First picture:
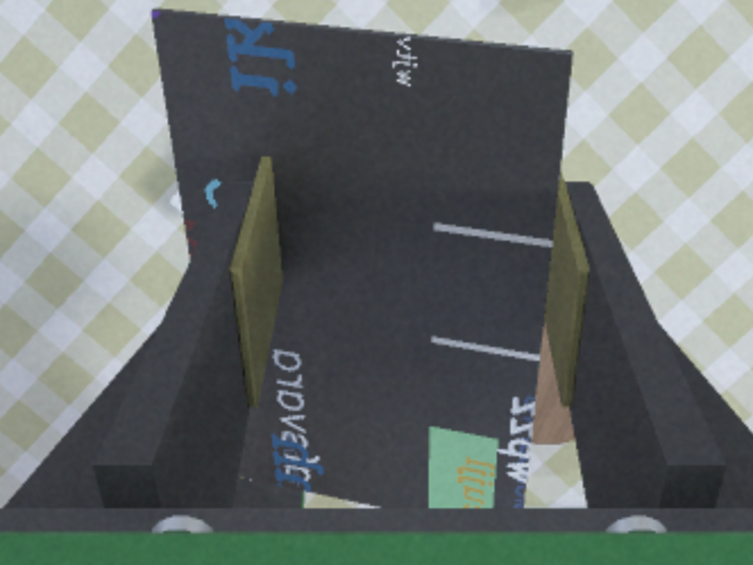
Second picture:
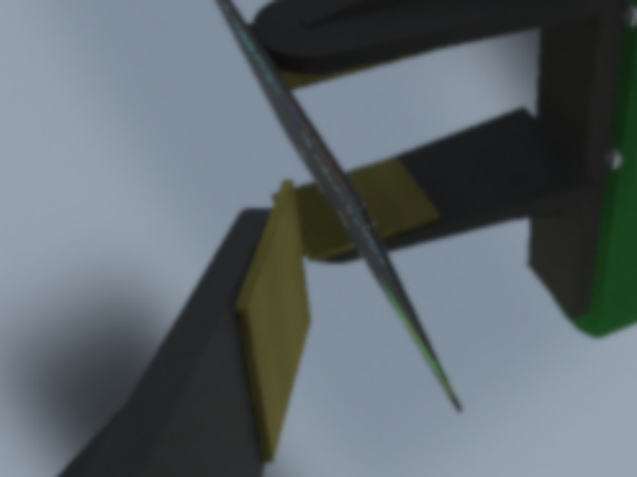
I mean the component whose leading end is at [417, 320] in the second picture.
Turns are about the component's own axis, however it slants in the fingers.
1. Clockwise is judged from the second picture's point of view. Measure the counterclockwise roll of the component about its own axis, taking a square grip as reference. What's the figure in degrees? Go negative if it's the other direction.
+15
